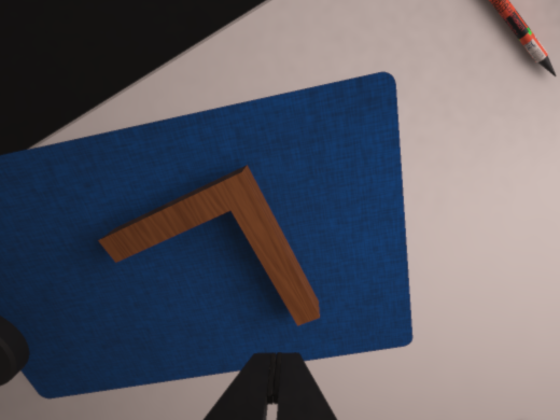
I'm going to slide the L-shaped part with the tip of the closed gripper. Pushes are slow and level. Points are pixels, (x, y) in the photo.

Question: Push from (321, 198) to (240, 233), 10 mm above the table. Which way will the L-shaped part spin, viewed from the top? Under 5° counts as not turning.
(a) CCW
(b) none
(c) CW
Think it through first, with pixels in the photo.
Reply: In the photo, it goes mostly left.
The center of mass is at (229, 237).
The push's line passes through the center of mass.
Pushing left, through the center of mass, slides it with almost no turn.
Answer: b
